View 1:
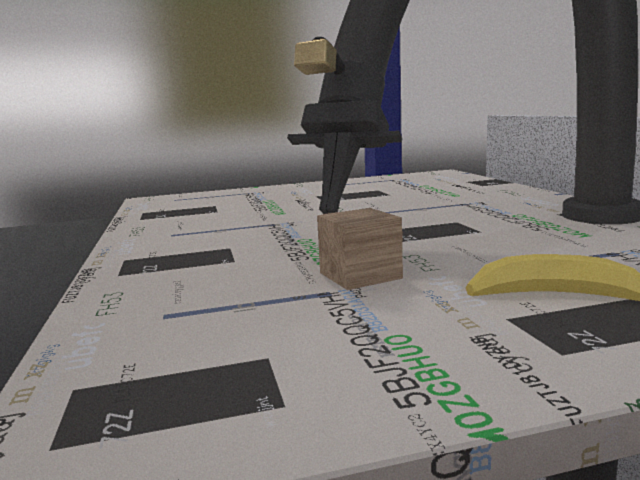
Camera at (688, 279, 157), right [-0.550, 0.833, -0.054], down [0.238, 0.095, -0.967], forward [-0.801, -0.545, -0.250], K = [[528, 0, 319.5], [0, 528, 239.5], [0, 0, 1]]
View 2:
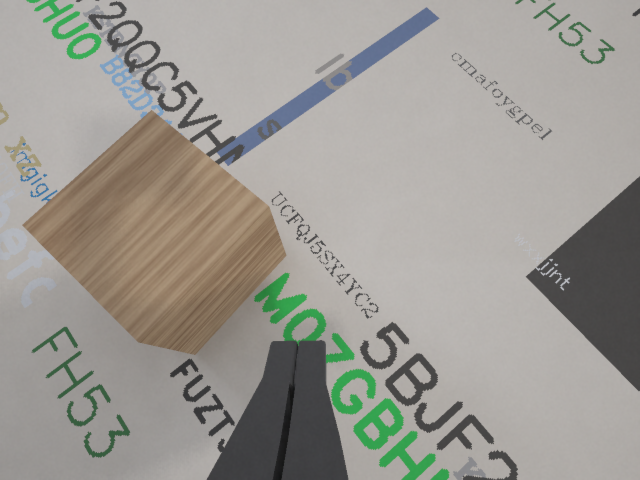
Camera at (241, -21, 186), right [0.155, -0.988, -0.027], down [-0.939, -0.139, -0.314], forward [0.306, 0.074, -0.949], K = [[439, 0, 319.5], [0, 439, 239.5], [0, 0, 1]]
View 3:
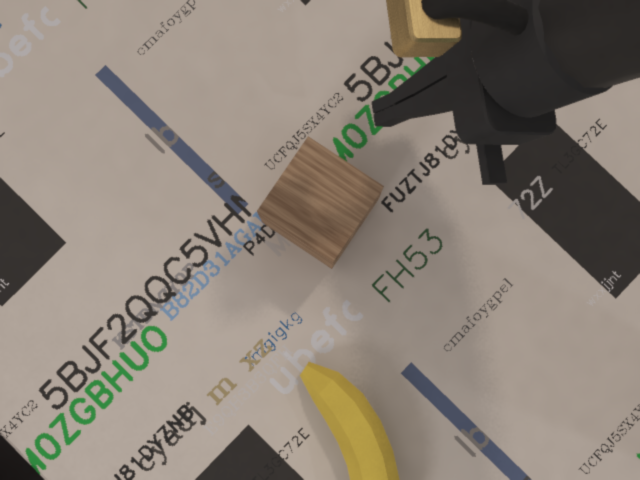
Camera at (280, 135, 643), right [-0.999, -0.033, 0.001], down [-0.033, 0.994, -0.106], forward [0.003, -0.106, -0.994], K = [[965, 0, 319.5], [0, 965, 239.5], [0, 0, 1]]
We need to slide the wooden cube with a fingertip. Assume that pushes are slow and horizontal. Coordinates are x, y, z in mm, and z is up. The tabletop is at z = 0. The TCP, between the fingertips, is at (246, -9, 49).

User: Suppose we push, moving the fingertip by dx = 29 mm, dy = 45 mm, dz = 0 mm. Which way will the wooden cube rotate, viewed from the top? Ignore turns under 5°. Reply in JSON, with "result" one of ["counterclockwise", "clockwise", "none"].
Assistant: {"result": "none"}

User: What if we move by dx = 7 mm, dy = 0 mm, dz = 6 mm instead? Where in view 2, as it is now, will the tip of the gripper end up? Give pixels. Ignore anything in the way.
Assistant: (301, 333)

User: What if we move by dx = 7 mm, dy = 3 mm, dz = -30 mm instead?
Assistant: (299, 344)
